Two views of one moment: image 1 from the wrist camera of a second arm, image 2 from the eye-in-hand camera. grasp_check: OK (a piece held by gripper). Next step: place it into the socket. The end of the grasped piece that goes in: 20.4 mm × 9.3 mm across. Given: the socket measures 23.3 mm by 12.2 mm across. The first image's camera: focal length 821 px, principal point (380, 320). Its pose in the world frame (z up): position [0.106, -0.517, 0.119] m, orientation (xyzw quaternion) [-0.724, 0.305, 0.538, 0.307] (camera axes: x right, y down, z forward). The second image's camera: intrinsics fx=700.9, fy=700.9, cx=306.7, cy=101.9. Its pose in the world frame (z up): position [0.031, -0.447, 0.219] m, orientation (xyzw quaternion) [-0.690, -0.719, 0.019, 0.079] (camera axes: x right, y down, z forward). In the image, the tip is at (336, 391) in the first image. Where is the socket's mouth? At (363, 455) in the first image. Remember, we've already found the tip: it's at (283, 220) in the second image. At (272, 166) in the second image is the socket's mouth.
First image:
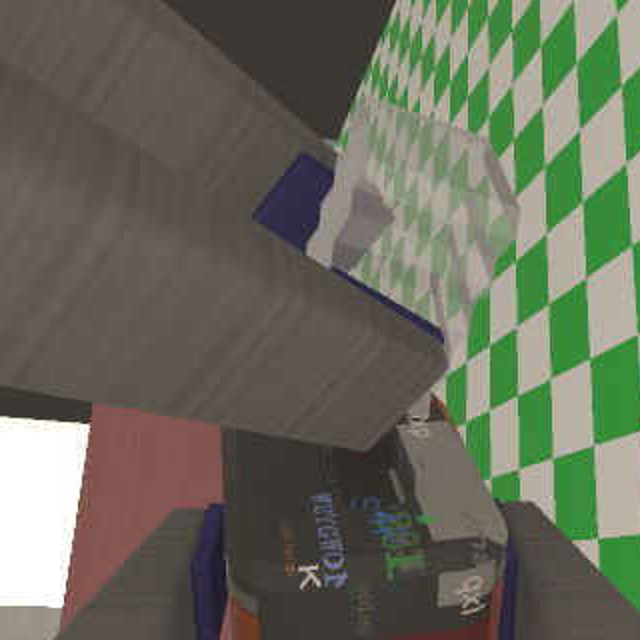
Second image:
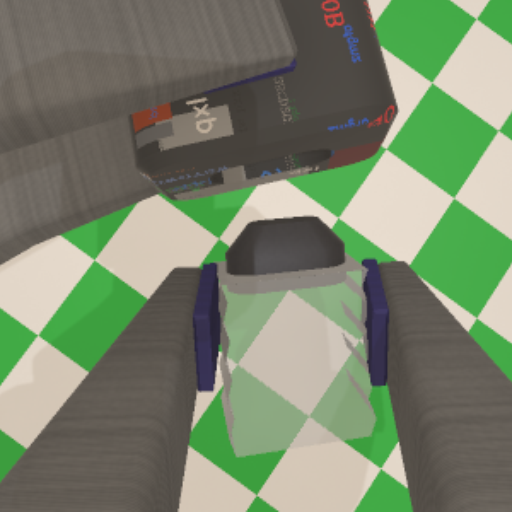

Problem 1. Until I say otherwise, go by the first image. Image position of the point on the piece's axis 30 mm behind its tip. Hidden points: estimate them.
(420, 185)
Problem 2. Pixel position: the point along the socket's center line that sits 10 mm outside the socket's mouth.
(363, 391)
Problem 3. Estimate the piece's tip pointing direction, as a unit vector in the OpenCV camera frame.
[-0.34, 0.81, 0.47]
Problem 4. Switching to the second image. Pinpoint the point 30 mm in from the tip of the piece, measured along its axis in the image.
(294, 396)
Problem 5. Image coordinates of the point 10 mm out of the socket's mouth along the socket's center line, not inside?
(284, 221)
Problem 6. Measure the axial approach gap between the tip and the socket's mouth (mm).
10.4 mm
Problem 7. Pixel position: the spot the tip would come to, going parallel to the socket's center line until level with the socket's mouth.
(271, 162)
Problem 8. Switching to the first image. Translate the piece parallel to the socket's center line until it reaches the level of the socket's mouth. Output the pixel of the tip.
(336, 458)
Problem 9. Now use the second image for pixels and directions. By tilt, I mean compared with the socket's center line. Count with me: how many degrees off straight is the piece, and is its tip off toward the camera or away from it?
17.5 degrees, toward the camera.
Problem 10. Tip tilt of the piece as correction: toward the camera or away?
As correction, the tip should be tilted 17.5° away from the camera.
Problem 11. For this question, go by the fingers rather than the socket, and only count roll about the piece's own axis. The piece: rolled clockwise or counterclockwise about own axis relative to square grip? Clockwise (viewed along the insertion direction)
clockwise
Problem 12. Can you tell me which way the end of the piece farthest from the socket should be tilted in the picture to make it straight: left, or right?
Right
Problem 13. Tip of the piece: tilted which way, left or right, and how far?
9.1° to the right
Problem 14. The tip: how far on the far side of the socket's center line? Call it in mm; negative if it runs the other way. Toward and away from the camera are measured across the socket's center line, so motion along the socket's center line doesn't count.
-3.7
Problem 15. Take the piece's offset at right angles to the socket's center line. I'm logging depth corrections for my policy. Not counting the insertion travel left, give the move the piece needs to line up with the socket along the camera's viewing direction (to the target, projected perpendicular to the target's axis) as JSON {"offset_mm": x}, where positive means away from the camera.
{"offset_mm": 3.7}
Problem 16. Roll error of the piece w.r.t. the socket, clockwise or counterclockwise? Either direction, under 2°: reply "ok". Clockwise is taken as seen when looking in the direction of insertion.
clockwise
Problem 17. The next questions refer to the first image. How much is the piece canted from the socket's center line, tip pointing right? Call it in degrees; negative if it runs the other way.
-18.7
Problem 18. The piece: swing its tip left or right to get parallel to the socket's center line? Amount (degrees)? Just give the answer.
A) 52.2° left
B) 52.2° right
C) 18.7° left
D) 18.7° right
D
